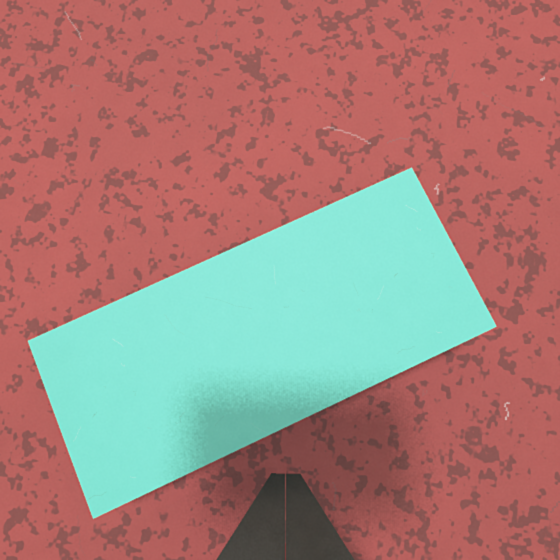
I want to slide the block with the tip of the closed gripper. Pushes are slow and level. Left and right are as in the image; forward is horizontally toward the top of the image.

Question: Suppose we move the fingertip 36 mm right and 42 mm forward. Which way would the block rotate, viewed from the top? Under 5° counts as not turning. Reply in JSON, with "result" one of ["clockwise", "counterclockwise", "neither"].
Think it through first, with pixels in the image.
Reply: The push goes from (285, 483) to (403, 337).
In the image, it goes mostly up.
The center of mass is at (263, 334).
The push's line passes right of the center of mass.
Pushing up, right of the center of mass, turns it counterclockwise.
Answer: {"result": "counterclockwise"}

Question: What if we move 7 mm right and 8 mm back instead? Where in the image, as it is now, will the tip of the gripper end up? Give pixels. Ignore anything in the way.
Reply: (311, 513)
